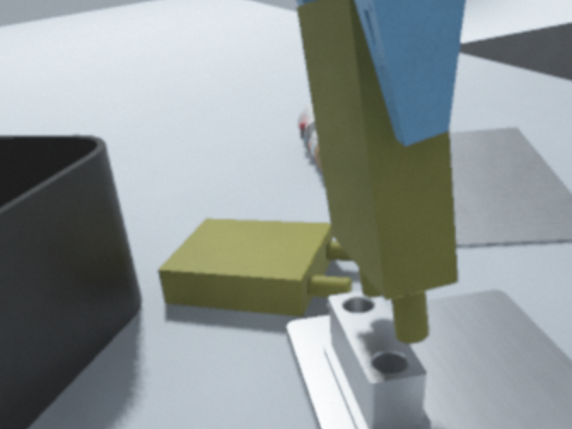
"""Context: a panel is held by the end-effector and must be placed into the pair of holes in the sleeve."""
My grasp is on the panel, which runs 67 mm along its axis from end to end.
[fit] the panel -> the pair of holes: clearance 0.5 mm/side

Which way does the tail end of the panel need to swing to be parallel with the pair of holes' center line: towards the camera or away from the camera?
Towards

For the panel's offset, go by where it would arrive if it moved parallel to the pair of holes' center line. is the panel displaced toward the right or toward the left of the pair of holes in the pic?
toward the right

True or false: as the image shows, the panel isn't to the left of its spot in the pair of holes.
True

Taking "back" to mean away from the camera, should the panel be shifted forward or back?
back

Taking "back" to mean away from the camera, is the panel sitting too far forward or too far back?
too far forward
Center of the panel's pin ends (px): (392, 313)
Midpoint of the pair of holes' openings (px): (373, 331)
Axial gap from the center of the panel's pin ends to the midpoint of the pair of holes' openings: 8.0 mm
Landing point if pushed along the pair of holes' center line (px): (391, 341)
